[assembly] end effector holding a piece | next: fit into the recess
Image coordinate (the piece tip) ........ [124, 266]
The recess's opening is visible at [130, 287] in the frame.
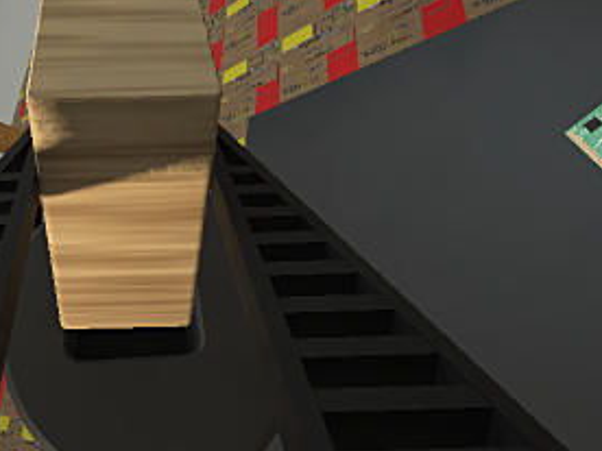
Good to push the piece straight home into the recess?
No. Tilt the piece's rear end 8° closer to the camera, pivoting on its tip. Shift the piece 2.3 mm farther from the camera. Then guide it straight in.

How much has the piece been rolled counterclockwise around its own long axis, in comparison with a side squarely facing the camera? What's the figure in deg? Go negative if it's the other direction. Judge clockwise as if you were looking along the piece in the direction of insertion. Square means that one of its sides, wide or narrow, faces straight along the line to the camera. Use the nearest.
1

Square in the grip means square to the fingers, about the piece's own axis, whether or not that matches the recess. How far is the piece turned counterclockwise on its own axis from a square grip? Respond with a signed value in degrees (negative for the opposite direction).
0

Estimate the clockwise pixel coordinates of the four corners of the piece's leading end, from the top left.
[68, 217], [177, 214], [190, 324], [62, 328]

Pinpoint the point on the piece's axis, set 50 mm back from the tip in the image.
[123, 134]

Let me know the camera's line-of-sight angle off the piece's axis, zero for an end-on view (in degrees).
30°

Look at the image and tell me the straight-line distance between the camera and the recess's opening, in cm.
17.8 cm

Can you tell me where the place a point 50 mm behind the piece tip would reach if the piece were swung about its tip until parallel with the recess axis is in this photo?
[120, 162]

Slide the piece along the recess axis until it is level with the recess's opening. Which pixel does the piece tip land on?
[125, 295]
